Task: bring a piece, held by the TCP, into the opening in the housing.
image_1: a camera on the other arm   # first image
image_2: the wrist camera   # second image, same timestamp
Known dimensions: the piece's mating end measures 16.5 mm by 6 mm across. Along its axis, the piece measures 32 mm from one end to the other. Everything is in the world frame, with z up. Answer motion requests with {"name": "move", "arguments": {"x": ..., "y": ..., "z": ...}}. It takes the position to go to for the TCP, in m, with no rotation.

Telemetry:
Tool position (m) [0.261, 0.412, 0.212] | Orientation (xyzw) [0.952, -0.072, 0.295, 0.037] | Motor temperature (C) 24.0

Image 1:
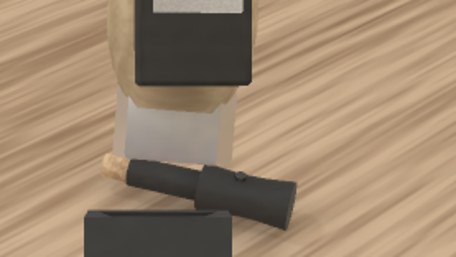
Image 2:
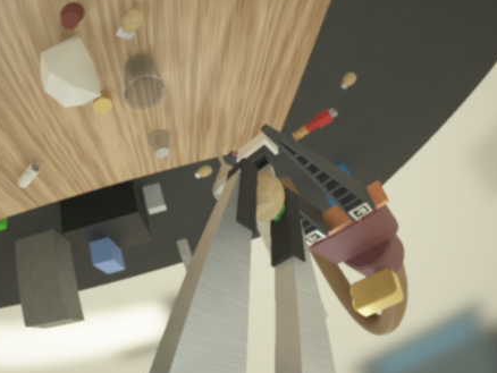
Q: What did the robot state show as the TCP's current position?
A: [0.261, 0.412, 0.212]
